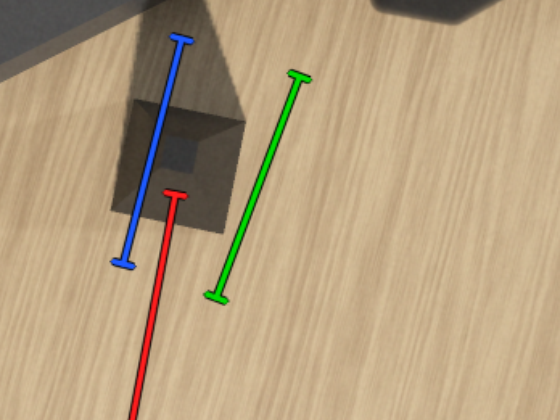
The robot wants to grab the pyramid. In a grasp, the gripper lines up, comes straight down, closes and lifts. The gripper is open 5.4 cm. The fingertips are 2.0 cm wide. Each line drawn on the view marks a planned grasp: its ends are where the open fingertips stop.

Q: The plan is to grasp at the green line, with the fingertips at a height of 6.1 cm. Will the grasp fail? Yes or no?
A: Yes
